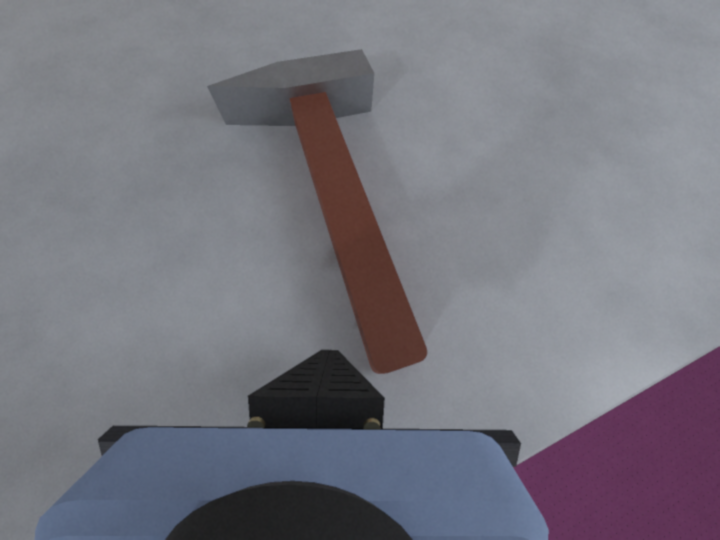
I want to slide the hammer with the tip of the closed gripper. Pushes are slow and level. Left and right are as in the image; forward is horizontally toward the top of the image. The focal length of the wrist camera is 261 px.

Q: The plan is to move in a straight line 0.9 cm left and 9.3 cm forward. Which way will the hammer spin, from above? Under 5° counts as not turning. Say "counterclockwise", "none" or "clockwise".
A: none

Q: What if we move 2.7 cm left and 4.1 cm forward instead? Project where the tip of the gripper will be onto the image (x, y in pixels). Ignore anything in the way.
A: (282, 280)

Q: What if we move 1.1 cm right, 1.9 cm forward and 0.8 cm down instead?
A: (351, 324)

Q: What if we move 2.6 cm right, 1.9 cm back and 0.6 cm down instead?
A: (383, 402)

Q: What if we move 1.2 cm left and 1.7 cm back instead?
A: (301, 399)

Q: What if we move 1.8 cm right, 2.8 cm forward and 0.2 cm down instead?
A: (365, 304)
